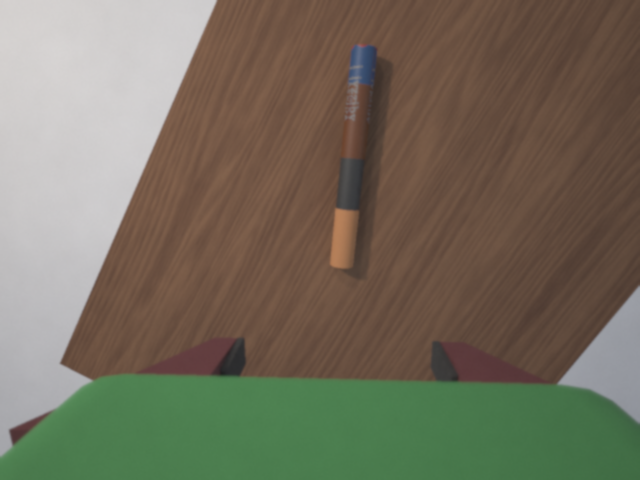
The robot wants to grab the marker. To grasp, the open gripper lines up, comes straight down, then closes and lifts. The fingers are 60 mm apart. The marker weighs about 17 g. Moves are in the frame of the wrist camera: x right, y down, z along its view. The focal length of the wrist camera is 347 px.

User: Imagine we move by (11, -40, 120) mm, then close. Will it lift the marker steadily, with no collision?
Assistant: No.

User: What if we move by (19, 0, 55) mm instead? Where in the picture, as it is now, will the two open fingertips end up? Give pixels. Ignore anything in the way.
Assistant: (308, 314) and (433, 316)

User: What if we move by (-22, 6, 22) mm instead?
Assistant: (202, 347) and (355, 350)

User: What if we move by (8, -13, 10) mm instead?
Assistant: (274, 305) and (446, 307)

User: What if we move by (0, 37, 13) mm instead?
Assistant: (253, 438) and (419, 444)
